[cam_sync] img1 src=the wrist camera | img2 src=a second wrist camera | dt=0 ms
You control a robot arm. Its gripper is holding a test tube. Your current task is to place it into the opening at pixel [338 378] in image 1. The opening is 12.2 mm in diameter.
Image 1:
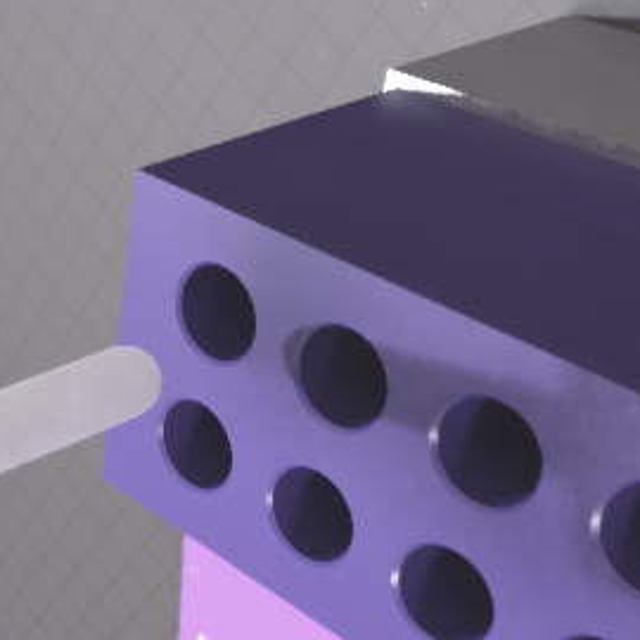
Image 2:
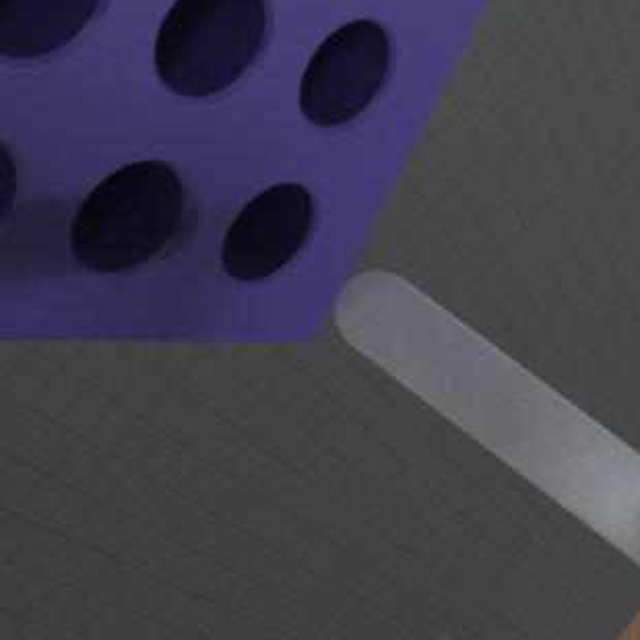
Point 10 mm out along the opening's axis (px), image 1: (276, 405)
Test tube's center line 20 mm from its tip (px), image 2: (494, 400)
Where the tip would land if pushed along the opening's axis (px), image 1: (235, 338)
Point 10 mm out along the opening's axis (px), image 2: (207, 278)
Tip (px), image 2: (349, 290)
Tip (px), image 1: (150, 371)
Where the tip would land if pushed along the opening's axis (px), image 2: (254, 219)
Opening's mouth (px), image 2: (133, 221)
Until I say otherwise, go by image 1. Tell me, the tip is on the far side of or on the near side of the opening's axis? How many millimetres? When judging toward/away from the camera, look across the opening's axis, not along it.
12.6 mm to the far side
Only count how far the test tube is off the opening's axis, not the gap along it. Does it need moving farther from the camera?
No.
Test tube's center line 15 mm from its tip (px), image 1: (52, 410)
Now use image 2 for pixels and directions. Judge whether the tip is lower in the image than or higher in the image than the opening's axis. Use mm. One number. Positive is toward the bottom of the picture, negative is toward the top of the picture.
-7.4
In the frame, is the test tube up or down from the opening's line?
It's up from the line in the frame.
